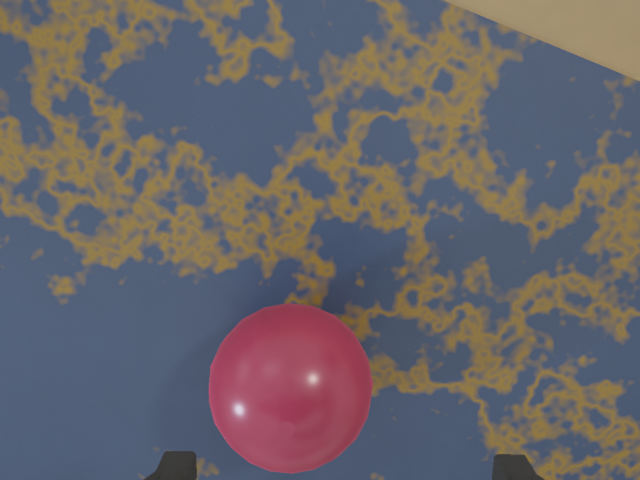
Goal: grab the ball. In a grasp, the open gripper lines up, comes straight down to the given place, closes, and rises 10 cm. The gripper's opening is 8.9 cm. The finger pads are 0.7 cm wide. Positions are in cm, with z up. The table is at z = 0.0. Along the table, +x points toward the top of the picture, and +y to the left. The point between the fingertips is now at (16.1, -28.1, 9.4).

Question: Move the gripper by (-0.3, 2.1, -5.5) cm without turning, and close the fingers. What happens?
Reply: It's held firmly, and lifts cleanly.

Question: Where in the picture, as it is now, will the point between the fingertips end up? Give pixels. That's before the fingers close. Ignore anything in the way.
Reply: (286, 390)

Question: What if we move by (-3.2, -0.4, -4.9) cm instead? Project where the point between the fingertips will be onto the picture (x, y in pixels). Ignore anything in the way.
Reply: (348, 462)

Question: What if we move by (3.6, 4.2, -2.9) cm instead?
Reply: (217, 319)
